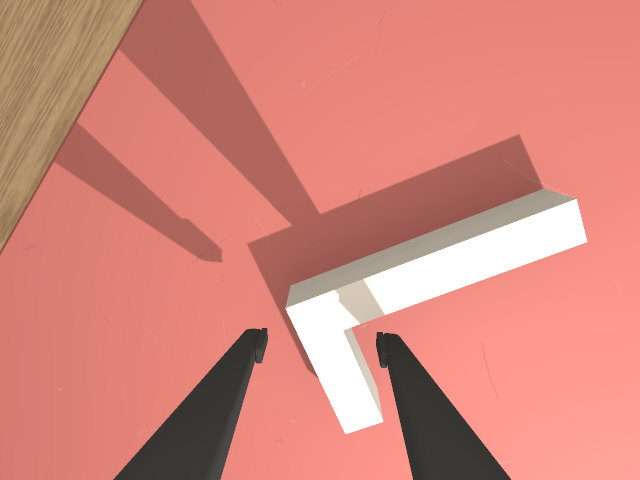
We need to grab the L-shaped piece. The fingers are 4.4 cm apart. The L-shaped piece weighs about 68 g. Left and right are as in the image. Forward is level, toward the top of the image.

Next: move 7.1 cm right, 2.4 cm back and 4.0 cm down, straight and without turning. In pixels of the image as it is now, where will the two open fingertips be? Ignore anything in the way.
(419, 339) and (505, 342)

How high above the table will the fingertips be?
-1.1 cm

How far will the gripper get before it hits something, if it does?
About 1.3 cm

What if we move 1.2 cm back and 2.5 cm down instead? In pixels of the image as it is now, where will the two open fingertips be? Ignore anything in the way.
(276, 331) and (368, 334)

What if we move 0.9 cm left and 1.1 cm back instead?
(246, 358) and (352, 361)
